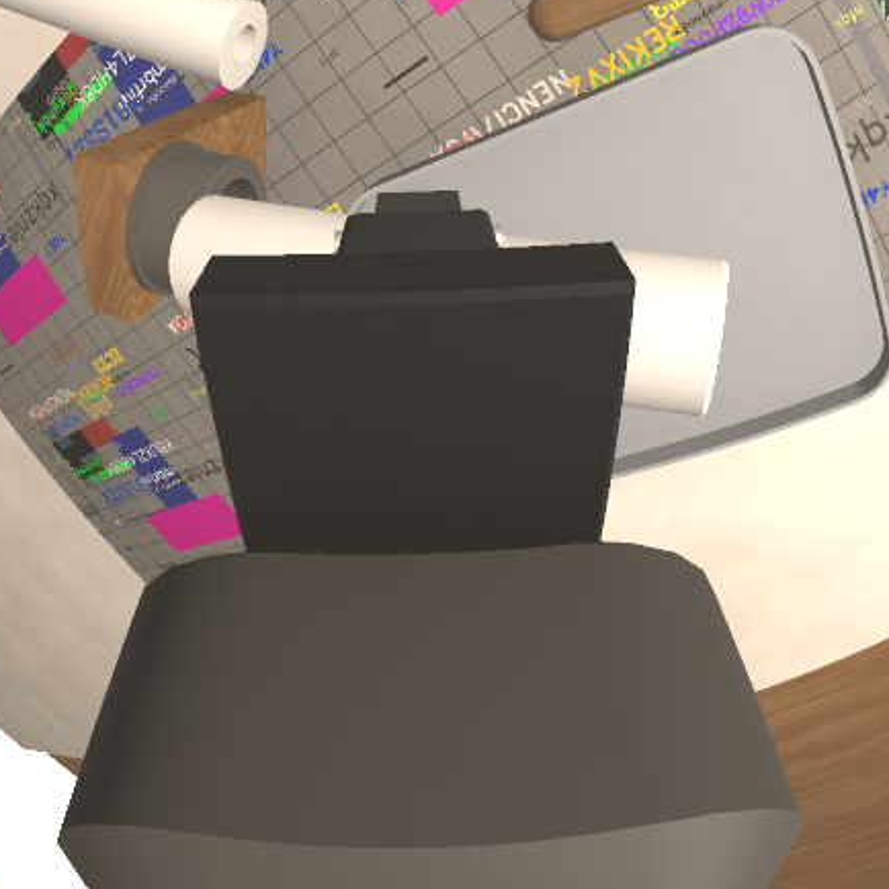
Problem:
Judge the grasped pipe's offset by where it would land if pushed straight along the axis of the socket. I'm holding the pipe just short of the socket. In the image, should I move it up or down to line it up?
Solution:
up

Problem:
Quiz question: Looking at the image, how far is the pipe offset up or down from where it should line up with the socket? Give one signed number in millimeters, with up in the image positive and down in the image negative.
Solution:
-9 mm

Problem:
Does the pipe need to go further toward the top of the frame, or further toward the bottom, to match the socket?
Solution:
Further toward the top

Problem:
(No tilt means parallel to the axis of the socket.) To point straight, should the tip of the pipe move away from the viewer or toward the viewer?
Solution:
toward

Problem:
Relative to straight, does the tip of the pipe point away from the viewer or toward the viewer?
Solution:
away

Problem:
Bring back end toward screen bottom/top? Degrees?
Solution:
Toward screen bottom, 2°

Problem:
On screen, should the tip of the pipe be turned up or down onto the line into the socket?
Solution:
up

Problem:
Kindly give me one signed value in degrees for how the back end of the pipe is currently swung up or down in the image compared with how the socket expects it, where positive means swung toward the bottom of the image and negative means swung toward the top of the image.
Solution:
-2°

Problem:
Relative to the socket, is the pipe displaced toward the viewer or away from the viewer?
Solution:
Toward the viewer

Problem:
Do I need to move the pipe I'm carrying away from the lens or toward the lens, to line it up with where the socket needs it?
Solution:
I need to move it away from the lens.
